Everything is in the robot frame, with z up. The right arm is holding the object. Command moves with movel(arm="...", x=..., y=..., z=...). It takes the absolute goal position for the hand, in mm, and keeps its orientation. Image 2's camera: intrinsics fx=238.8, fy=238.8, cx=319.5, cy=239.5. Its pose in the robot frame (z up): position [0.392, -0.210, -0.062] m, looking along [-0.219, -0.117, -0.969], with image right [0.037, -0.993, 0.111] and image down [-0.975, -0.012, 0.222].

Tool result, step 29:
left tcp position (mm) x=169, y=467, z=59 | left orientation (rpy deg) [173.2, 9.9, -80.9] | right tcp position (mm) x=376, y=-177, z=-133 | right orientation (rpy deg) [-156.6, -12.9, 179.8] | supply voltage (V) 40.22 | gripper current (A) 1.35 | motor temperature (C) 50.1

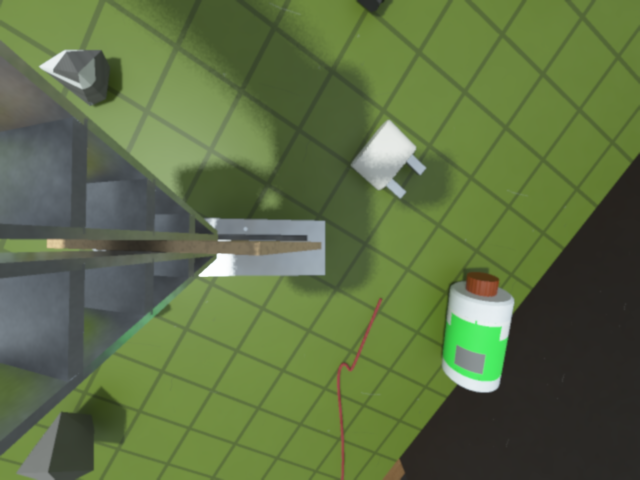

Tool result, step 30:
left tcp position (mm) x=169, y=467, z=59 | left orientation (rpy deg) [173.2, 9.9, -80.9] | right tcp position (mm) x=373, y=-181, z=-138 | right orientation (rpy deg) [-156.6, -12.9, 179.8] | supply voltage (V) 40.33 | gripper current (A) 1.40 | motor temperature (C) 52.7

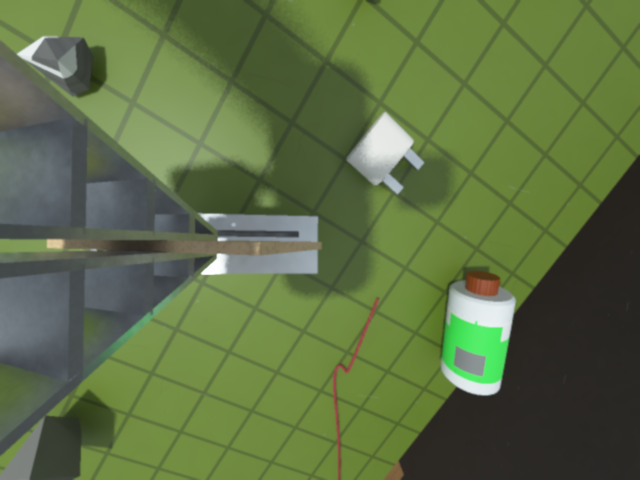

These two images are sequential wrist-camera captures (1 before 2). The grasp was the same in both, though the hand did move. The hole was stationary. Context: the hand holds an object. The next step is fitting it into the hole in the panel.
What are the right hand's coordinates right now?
x=373, y=-181, z=-138

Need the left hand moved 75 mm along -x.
movel(arm="left", x=94, y=467, z=59)

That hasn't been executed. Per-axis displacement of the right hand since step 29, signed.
x=-3, y=-4, z=-5

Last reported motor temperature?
52.7 C
